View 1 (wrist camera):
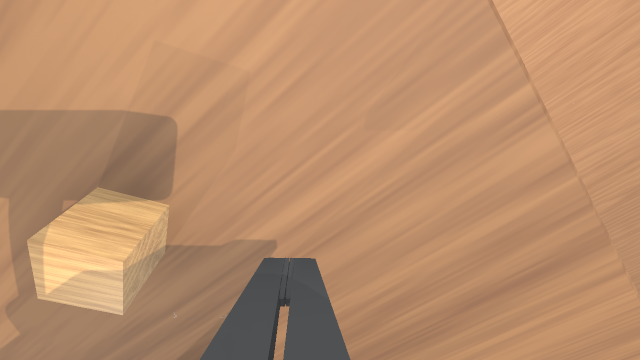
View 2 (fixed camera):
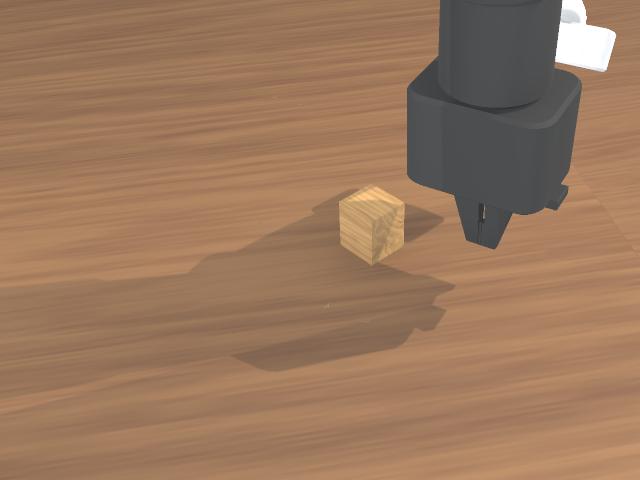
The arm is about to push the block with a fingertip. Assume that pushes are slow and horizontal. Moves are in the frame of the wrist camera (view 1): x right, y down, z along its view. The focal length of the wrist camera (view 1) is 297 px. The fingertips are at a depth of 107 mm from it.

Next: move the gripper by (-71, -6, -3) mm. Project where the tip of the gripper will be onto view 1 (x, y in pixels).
(85, 247)

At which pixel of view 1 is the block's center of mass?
(109, 247)

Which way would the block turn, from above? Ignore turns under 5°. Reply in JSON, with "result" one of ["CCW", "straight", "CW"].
{"result": "CCW"}
